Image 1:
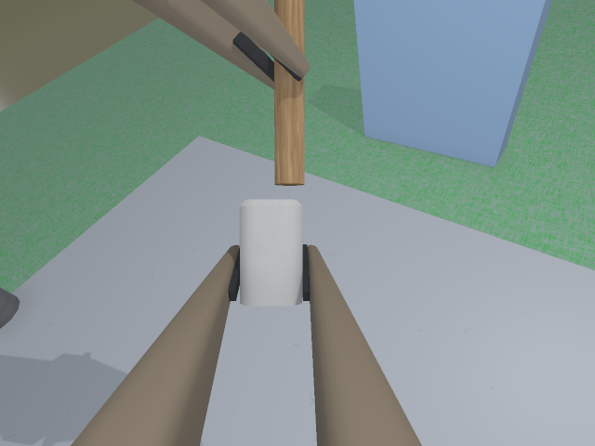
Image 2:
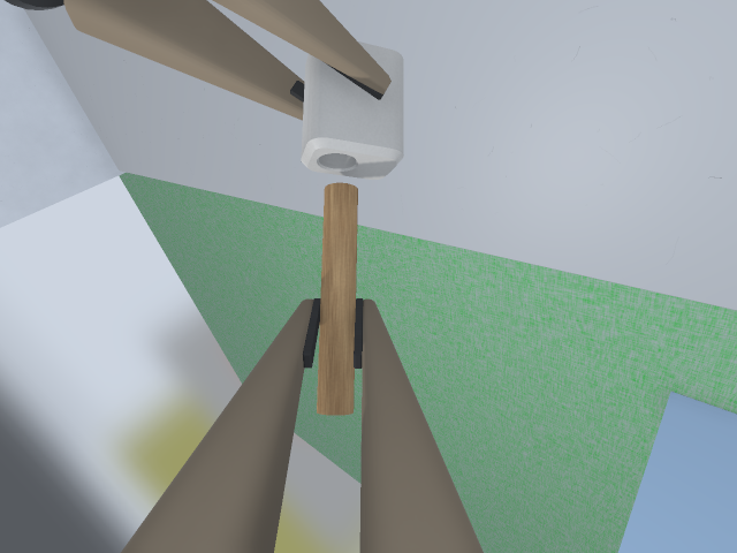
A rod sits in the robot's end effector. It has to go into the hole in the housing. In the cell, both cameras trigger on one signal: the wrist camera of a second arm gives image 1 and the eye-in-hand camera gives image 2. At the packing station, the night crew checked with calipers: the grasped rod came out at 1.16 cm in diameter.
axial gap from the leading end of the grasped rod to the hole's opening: 6 mm
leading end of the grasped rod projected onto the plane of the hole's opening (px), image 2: [341, 172]
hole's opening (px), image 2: [337, 162]
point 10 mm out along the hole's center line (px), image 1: [271, 173]
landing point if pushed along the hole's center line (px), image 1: [289, 200]
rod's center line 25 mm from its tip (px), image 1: [289, 119]
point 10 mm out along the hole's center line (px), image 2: [336, 191]

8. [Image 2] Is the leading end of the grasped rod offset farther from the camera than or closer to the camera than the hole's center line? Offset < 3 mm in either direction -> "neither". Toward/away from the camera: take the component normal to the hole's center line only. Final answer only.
farther

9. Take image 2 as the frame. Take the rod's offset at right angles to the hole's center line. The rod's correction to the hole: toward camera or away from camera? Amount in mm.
Toward camera, 7 mm.
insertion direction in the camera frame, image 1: [0.00, 1.00, 0.02]

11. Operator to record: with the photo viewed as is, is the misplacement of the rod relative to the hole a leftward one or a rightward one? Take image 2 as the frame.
Rightward
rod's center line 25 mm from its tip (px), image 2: [339, 260]
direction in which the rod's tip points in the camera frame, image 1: [0.00, 1.00, 0.02]
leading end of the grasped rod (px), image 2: [341, 189]

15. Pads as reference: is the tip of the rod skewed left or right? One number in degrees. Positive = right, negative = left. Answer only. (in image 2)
+1
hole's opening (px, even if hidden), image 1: [271, 200]
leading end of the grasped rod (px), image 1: [289, 184]

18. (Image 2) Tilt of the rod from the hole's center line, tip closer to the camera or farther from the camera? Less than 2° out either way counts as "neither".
neither

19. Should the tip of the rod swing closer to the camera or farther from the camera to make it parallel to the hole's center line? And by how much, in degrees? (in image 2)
0°

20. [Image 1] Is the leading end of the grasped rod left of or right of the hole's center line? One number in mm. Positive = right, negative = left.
+7
